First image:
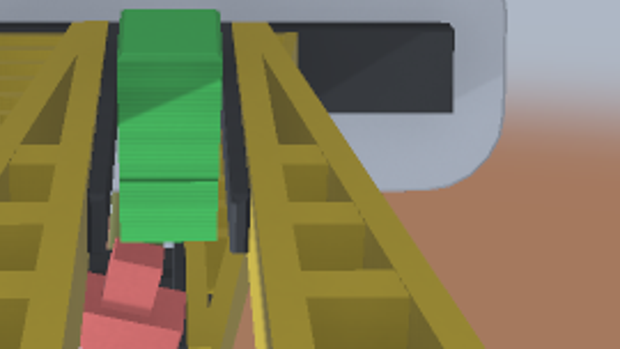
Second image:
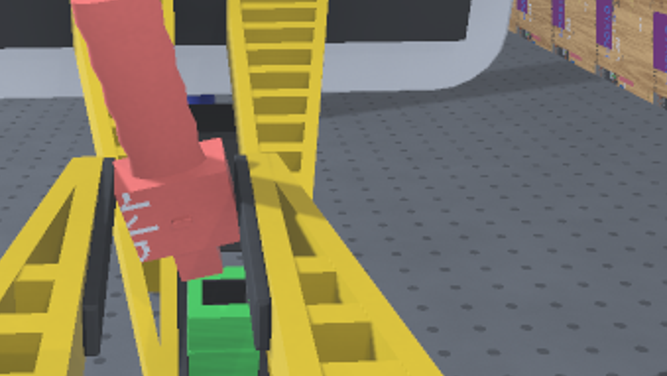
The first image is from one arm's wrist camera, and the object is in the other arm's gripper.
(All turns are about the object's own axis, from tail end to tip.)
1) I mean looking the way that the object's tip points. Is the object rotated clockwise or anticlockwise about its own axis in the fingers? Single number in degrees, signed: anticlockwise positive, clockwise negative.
4

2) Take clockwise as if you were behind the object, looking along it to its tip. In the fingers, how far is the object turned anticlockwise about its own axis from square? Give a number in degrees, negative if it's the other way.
4

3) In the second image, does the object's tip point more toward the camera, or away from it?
away
